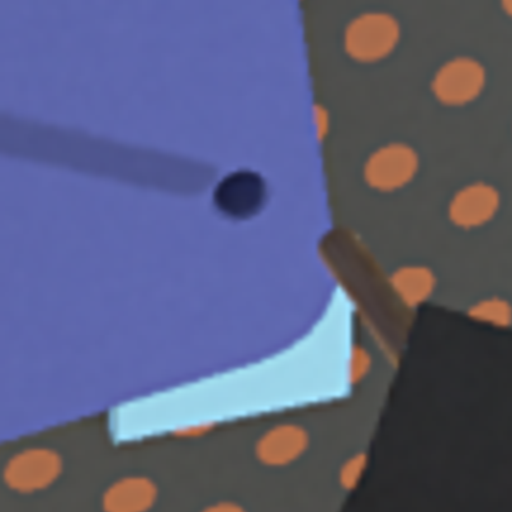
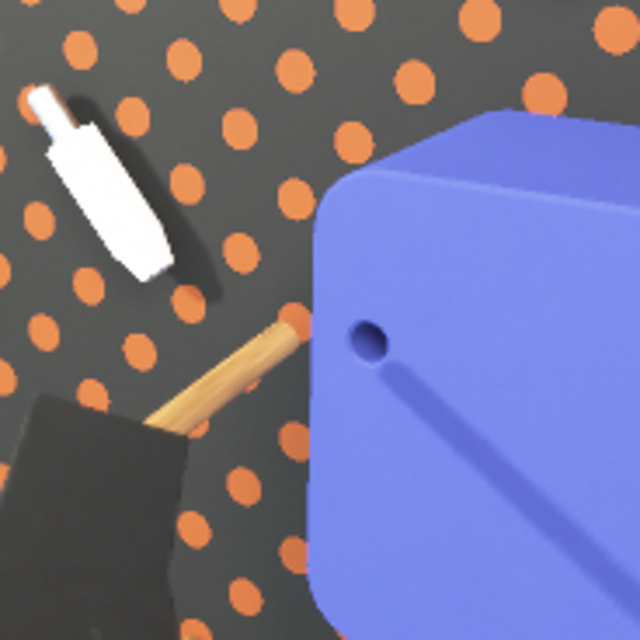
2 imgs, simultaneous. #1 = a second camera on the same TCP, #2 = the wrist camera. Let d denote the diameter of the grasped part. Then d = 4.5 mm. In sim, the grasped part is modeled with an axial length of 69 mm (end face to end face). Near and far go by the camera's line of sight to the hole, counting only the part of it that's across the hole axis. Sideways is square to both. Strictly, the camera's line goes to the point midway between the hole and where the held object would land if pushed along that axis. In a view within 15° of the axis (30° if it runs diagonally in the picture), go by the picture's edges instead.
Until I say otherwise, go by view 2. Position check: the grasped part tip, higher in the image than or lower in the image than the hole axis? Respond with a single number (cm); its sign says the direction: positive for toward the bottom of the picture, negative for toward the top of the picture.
-0.67
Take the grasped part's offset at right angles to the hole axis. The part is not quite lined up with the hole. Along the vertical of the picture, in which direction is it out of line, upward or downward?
Upward
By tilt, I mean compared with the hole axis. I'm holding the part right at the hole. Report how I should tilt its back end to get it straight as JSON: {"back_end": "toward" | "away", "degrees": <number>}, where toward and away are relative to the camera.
{"back_end": "toward", "degrees": 8.3}
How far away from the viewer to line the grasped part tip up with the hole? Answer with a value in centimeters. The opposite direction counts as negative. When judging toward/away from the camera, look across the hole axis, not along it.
-0.44
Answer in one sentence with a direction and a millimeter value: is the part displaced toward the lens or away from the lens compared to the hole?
It is displaced 4.4 mm away from the lens.
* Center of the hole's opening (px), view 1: [240, 195]
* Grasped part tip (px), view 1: [337, 244]
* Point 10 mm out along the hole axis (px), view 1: [264, 250]
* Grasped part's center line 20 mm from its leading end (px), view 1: [403, 336]
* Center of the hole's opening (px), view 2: [367, 344]
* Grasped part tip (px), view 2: [285, 336]
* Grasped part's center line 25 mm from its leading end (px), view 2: [170, 424]
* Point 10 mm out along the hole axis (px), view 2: [333, 367]
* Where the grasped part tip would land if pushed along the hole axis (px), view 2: [319, 316]
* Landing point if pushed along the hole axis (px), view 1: [313, 194]
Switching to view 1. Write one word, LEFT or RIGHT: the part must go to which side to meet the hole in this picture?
LEFT
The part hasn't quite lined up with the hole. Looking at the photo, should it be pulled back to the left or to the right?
It should be pulled back to the left.
